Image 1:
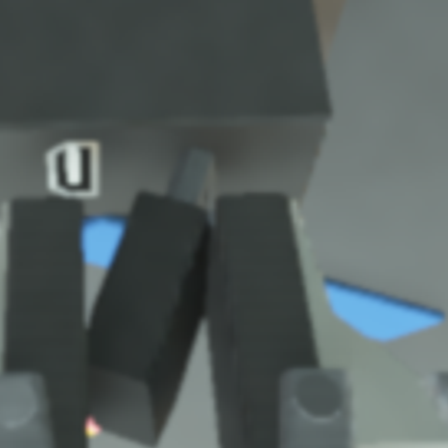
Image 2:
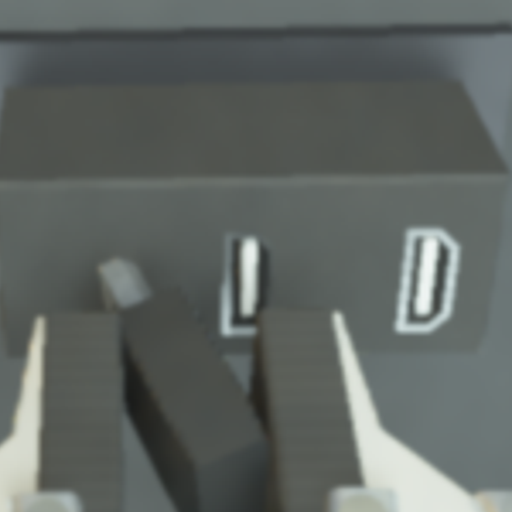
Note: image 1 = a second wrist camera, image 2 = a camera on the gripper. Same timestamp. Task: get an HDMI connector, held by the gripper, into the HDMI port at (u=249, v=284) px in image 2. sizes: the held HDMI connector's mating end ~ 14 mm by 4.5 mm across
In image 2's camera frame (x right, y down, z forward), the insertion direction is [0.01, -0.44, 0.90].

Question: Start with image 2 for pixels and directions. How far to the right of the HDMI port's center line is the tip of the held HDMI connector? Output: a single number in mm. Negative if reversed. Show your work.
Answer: Tip at [121, 296], HDMI port at [249, 284]
Gap along the axis ≈ 1.7 mm
Pushed straight in, it lands at [121, 287]
Its miss has a component of 128.4 px left
Scale that way ≈ 8.01 px/mm
Offset = 128.4 / 8.01 = 16.0 mm
Answer: -16.0

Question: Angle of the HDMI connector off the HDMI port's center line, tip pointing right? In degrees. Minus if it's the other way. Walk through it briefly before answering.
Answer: Tip at [121, 296]
30 mm back along its center line: [233, 496]
If it were straight, that would be at [123, 493]
The difference has a component of 108.4 px right
At about 9.73 px/mm, that's 108.4 / 9.73 = 11.1 mm
Its rear end leans asin(11.1 / 30) = 22° that way, so its tip points left
Answer: -22

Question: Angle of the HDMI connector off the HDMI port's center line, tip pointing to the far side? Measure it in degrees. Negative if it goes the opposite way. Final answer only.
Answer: -9

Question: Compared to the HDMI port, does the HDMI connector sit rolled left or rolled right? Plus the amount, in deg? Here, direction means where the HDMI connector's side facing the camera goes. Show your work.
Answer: Across its tip, its midline runs from [104, 303] to [137, 290]
Matched to the HDMI port, that would run from [104, 301] to [137, 291]
So it's rolled about 7° left
Answer: Left, 7 degrees
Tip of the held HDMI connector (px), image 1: [198, 178]
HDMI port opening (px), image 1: [73, 170]
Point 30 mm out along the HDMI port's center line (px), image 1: [78, 419]
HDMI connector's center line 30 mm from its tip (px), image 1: [119, 402]
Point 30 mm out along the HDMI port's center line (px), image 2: [280, 476]
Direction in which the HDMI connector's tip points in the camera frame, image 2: [-0.38, -0.50, 0.78]
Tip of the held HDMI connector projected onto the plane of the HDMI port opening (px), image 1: [197, 166]

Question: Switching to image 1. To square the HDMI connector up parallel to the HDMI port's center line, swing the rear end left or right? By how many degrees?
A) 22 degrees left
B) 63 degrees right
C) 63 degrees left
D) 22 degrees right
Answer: D
